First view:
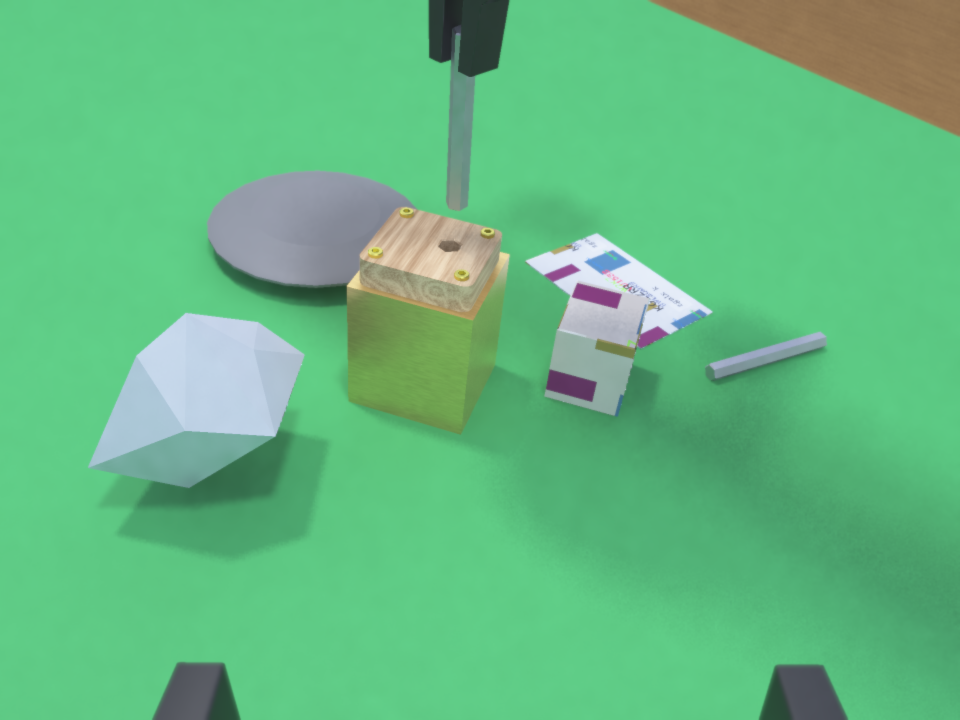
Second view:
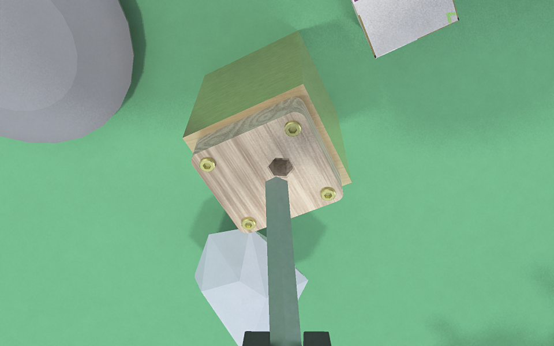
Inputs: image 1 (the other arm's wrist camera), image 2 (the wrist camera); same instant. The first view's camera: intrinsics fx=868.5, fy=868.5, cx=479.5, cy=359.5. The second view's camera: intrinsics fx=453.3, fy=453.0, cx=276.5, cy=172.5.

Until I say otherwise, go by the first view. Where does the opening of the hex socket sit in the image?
x=449, y=245
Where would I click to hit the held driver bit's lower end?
x=456, y=205
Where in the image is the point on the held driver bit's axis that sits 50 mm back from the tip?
x=462, y=85
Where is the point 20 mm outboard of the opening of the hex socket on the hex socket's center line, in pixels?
x=453, y=200
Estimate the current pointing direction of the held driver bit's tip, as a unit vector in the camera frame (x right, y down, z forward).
[-0.06, 0.69, 0.72]
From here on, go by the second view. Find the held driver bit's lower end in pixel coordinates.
x=276, y=185
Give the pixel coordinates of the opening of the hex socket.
x=280, y=167
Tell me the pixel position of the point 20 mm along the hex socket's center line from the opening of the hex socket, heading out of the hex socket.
x=280, y=201
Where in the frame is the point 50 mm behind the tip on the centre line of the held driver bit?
x=283, y=316
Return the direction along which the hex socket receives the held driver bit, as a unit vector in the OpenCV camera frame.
[0.01, -0.57, 0.82]
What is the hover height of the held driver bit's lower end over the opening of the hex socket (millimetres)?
15.8 mm
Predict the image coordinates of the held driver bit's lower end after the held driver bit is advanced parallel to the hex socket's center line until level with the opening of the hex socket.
x=276, y=159
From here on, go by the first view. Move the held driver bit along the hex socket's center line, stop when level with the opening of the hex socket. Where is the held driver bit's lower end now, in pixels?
x=454, y=240
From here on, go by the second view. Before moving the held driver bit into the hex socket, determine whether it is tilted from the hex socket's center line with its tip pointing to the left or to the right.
left
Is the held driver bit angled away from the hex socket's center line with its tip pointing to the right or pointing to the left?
left
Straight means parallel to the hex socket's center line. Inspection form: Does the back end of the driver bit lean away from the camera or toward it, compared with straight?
The back end leans 5.5° away from the camera.
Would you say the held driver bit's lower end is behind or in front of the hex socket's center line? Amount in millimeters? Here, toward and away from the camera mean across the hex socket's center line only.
in front, 3.7 mm
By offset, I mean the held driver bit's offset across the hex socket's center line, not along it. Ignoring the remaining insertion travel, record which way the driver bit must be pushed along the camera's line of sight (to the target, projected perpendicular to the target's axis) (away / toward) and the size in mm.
Away, 3.7 mm
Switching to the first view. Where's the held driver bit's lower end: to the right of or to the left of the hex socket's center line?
right
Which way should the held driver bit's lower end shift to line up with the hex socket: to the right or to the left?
left
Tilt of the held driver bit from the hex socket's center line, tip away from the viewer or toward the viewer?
away
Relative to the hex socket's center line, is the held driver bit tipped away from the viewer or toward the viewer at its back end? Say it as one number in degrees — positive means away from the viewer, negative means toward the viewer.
-6.0
